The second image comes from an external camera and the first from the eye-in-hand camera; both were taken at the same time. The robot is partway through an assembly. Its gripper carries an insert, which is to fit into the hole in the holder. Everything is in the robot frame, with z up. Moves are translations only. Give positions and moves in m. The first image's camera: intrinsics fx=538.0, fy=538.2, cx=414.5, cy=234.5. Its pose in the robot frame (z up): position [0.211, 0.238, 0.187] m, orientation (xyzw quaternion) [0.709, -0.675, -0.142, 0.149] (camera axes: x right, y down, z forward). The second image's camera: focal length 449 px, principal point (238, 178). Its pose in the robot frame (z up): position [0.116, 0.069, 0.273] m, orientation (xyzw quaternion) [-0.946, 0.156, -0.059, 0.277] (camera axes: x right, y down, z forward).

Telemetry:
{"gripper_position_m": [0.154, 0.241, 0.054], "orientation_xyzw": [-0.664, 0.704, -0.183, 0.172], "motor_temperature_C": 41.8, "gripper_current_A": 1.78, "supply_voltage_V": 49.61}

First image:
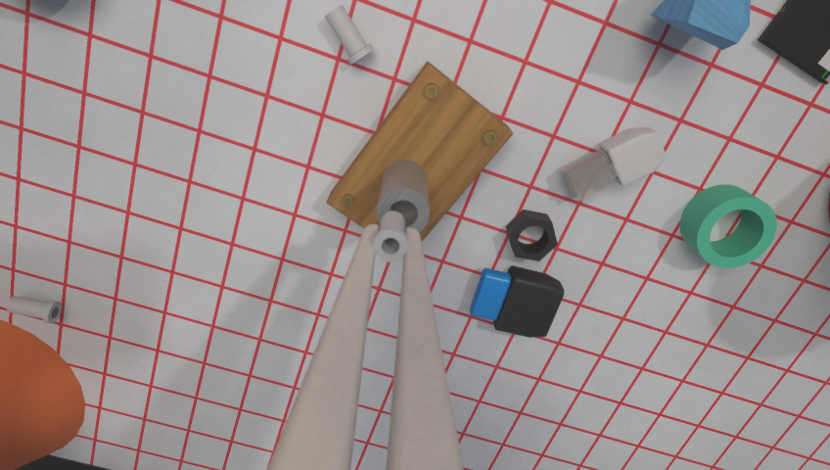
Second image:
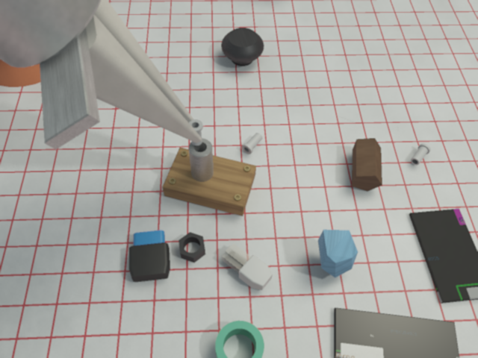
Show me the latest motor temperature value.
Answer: 41.8 C
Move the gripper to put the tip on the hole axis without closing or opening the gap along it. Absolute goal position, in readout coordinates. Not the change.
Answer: [0.155, 0.238, 0.054]
